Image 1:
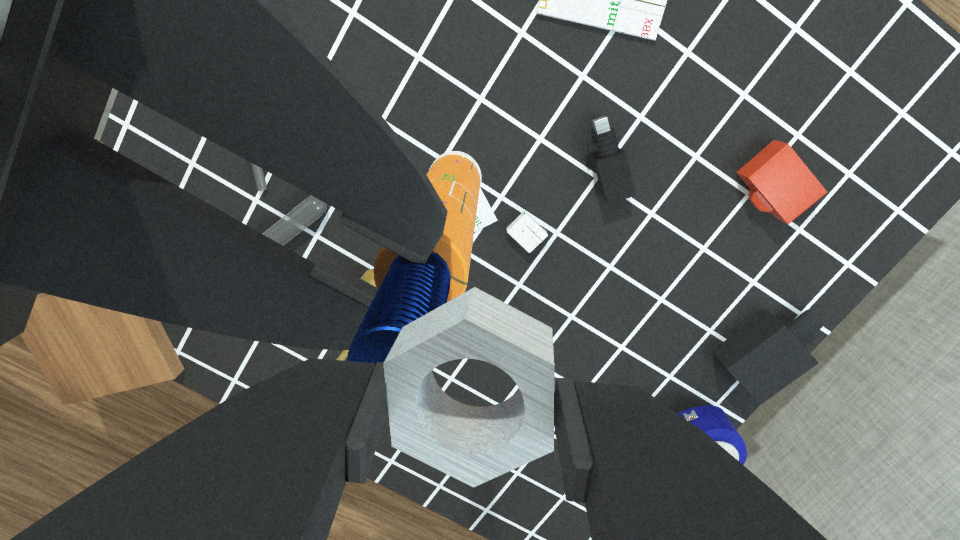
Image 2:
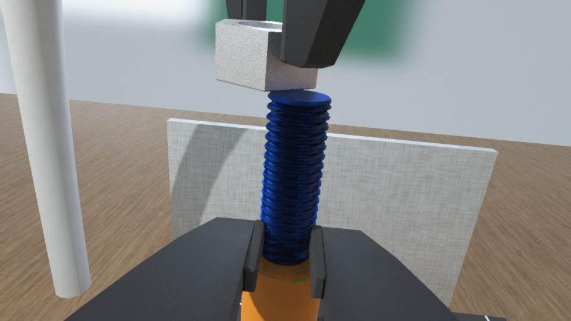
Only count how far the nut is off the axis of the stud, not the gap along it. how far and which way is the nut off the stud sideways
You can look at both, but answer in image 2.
7 mm left

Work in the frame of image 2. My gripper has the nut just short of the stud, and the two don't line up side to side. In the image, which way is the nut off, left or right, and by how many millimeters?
Left, 7 mm

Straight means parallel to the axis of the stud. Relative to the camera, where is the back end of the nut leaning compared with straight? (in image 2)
Toward the camera

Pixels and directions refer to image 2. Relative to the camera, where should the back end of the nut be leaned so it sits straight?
Away from the camera

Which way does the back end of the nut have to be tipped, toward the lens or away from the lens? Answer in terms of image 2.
Away from the lens

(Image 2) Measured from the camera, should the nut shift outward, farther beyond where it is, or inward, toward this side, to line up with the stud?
Inward
